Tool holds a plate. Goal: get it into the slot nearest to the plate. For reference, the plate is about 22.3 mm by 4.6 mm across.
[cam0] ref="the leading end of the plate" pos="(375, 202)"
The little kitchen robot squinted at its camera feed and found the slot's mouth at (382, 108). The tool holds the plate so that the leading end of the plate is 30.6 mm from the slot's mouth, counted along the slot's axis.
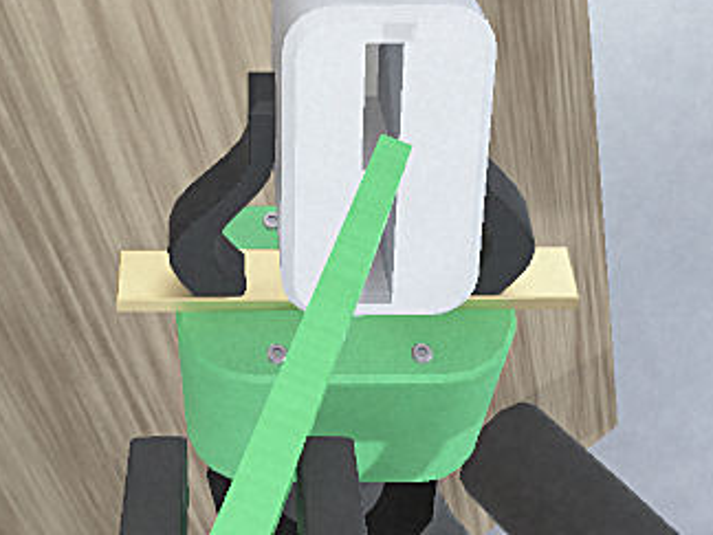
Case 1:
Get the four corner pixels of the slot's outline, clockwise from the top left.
(365, 43), (404, 42), (398, 170), (361, 171)

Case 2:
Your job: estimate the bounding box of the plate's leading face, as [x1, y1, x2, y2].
[340, 133, 413, 268]

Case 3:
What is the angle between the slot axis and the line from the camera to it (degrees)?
27°

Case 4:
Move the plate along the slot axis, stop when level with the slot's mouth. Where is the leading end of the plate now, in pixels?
(353, 107)

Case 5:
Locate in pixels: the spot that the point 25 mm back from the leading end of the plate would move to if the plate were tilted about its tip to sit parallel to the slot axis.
(400, 310)

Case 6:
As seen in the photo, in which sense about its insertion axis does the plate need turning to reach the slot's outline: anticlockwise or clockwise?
anticlockwise

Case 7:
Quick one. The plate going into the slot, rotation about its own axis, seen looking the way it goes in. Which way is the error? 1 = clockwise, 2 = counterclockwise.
1

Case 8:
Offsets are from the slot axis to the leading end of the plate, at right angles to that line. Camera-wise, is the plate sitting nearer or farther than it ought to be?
nearer

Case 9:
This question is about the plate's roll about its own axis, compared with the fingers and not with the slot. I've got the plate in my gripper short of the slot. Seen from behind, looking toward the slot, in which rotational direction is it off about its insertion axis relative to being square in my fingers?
Clockwise

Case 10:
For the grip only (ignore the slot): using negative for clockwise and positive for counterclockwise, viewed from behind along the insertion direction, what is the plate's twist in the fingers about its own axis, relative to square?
-14°

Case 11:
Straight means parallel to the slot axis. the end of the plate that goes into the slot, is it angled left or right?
right
